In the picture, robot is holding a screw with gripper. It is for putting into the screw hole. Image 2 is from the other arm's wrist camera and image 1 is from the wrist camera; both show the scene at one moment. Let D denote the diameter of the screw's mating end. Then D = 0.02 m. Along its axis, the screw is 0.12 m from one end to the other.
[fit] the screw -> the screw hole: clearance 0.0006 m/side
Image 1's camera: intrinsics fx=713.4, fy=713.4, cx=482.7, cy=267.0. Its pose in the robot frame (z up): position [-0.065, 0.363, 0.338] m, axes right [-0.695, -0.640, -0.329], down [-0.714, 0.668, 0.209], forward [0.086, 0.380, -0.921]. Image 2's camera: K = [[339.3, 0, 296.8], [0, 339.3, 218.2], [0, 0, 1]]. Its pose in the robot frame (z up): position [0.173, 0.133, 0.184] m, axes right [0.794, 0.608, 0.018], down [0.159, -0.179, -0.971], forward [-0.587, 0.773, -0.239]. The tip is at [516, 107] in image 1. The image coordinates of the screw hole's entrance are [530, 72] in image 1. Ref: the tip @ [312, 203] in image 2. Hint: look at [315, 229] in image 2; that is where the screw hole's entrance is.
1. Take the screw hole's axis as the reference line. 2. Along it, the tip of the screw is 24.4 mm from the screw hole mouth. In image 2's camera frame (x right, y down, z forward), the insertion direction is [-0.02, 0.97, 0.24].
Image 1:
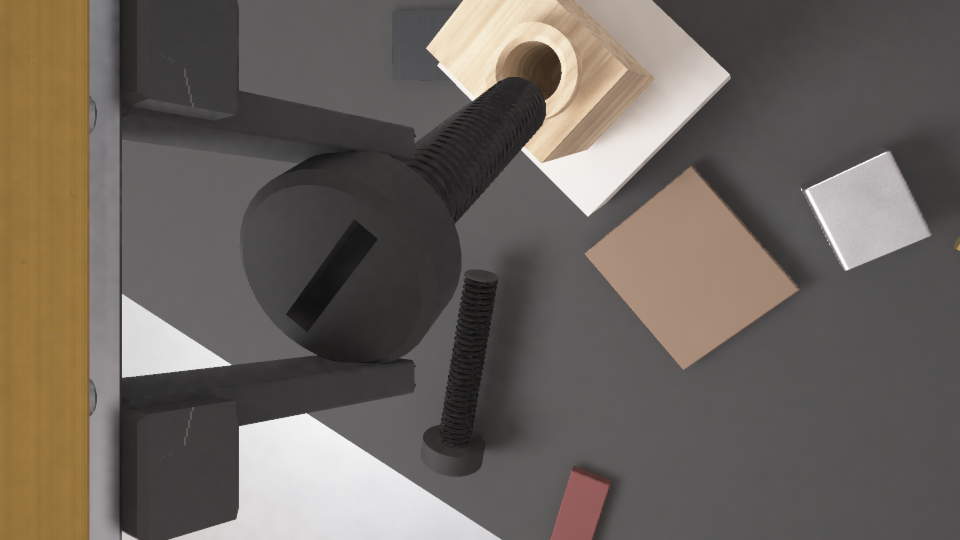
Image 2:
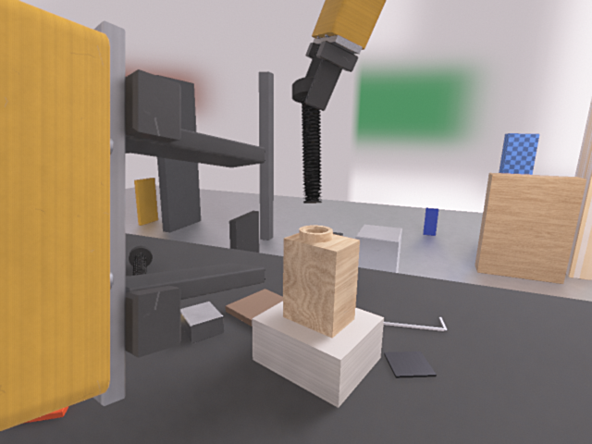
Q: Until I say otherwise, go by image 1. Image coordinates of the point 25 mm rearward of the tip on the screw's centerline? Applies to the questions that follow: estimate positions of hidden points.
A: [492, 129]
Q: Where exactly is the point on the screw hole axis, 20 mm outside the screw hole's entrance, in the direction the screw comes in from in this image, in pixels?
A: [513, 69]
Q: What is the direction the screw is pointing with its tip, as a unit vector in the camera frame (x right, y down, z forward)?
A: [0.31, -0.43, 0.85]
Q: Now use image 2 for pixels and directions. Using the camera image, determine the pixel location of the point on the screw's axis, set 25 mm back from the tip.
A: [312, 178]
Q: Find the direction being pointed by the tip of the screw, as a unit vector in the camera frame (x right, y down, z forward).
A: [0.02, 1.00, 0.00]
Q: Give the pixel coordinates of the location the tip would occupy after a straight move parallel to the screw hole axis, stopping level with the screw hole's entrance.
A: [311, 226]
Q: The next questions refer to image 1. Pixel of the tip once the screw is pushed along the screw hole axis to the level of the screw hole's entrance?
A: [536, 107]
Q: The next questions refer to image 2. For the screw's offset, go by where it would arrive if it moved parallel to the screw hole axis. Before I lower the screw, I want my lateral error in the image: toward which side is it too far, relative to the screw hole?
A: The left.
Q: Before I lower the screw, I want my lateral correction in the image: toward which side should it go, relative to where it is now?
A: The right.
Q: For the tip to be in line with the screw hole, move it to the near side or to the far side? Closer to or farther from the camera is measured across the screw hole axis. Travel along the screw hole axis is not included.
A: near side
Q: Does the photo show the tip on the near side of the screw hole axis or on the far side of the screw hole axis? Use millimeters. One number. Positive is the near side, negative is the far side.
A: -11.2
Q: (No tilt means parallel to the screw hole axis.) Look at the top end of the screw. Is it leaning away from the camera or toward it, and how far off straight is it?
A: Away from the camera, 13 degrees
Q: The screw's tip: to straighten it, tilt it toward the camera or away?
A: Away, by 13°.
